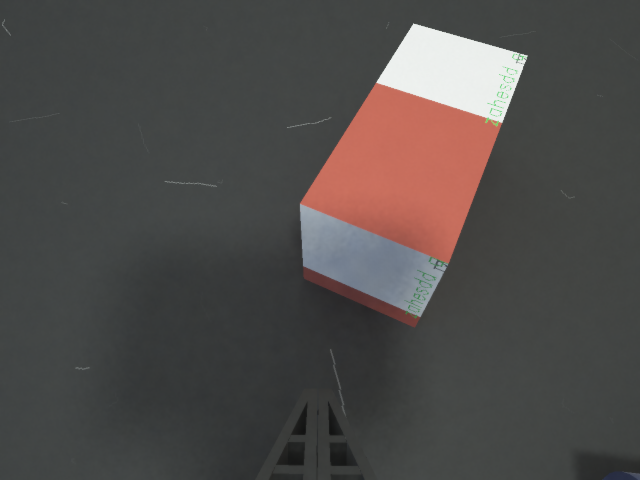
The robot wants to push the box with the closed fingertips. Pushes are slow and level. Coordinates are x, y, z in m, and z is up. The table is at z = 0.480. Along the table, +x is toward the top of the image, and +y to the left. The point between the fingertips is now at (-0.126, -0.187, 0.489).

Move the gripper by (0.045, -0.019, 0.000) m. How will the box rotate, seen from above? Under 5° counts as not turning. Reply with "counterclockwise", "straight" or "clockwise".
straight

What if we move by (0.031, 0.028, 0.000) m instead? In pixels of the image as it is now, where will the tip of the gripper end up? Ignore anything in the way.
(206, 285)
